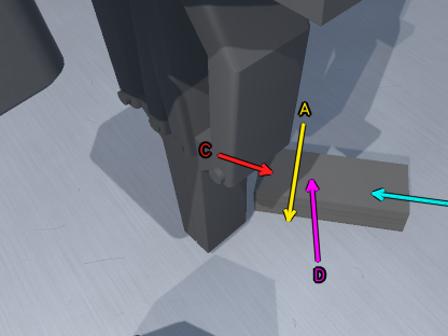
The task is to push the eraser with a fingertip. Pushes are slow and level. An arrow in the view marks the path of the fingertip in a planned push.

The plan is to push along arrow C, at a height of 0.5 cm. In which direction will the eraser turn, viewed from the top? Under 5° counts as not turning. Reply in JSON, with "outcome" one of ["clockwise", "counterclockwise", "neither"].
{"outcome": "neither"}
